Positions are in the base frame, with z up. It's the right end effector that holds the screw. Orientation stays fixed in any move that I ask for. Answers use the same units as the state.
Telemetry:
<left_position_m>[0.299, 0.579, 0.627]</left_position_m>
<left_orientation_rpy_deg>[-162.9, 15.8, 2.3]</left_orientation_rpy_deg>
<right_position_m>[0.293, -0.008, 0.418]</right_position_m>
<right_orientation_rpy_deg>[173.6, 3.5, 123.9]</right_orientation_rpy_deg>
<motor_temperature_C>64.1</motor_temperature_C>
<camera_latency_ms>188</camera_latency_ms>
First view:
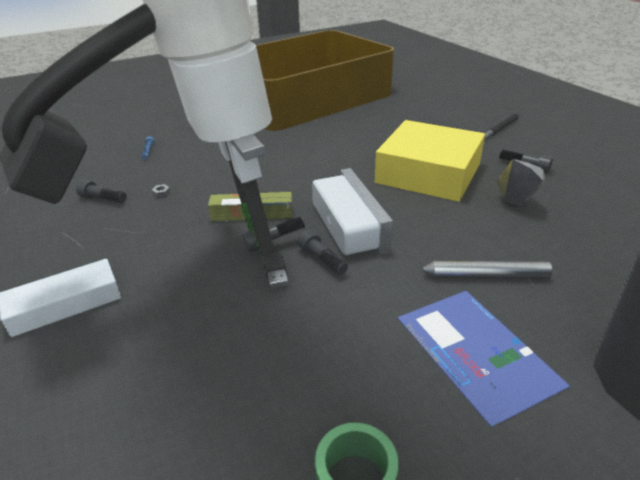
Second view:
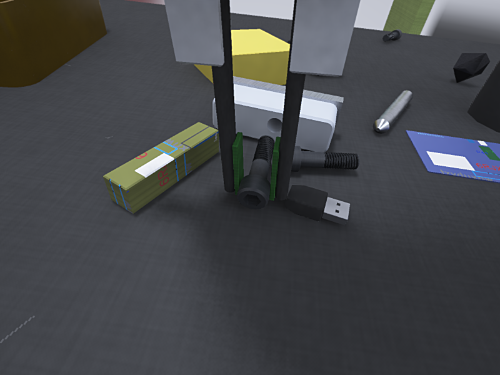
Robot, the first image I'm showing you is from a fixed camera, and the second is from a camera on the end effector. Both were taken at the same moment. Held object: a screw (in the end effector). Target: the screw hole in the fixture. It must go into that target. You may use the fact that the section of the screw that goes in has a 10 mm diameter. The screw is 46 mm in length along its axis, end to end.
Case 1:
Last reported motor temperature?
64.1 C
